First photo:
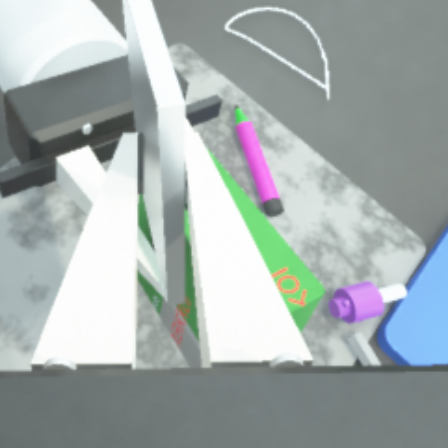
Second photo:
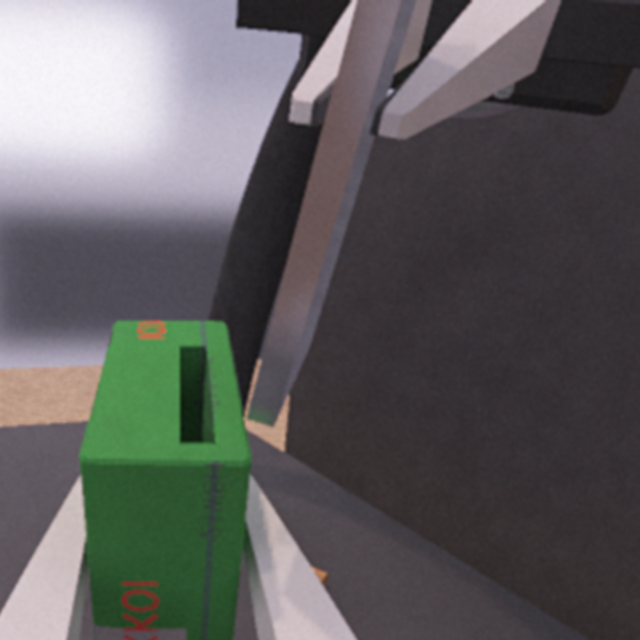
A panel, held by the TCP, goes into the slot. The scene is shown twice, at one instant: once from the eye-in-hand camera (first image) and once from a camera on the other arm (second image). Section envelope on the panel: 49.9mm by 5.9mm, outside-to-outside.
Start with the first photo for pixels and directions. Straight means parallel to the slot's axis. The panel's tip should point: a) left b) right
a
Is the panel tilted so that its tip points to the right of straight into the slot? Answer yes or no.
yes
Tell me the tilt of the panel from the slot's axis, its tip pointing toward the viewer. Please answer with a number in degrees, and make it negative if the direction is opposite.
-5
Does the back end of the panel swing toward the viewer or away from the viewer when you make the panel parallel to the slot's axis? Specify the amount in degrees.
5° away
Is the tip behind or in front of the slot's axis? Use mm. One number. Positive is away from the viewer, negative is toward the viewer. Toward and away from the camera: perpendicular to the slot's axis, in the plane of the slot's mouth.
-15.0
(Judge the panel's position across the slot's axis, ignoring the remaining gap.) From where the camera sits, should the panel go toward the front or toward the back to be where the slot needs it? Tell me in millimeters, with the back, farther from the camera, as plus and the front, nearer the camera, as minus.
+15.0 mm
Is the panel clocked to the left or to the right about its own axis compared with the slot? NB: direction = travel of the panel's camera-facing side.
left
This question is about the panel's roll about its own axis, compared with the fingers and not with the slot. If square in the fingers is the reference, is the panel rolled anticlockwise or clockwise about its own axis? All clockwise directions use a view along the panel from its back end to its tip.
anticlockwise
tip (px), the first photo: (161, 240)
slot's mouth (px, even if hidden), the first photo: (203, 219)
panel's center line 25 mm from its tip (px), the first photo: (158, 200)
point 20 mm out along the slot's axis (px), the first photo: (212, 185)
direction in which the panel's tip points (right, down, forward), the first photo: [0.05, 0.67, 0.74]
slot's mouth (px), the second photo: (195, 387)
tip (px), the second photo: (281, 378)
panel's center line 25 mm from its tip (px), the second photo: (313, 271)
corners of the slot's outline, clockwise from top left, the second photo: (179, 345), (206, 345), (215, 444), (179, 443)
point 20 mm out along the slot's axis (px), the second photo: (198, 302)
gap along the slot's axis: 1.5 mm
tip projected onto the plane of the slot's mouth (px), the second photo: (281, 384)
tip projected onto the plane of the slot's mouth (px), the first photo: (160, 243)
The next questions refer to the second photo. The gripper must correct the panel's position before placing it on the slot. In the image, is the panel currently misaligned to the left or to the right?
To the right
